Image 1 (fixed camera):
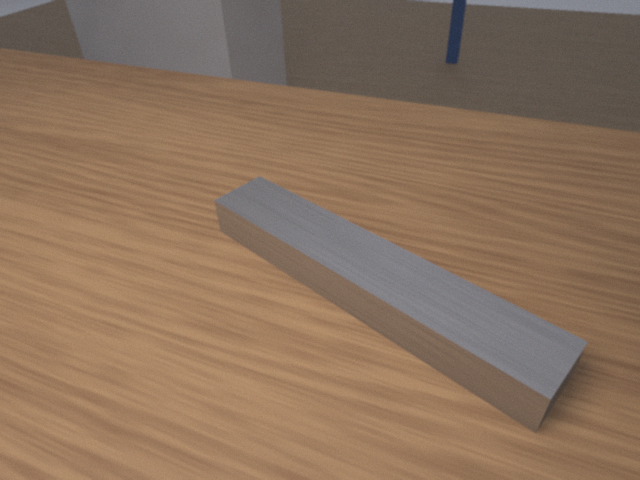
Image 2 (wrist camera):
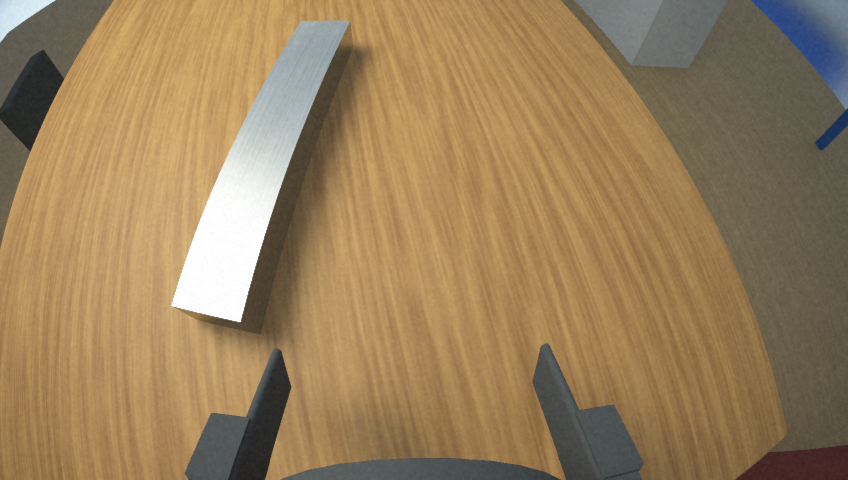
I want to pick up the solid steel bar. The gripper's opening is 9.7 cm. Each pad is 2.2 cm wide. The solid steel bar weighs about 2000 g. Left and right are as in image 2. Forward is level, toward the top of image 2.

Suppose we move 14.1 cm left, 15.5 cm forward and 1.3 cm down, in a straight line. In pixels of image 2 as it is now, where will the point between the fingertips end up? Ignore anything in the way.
[202, 109]

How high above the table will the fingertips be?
2.8 cm

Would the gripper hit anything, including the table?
Yes.

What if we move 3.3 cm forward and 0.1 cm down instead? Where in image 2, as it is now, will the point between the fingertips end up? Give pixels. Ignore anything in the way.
[412, 290]

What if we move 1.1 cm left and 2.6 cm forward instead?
[385, 305]

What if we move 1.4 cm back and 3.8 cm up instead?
[410, 403]

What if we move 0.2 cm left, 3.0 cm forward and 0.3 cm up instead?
[408, 293]

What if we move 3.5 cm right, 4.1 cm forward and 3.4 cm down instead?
[483, 296]

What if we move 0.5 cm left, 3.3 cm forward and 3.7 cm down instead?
[401, 311]
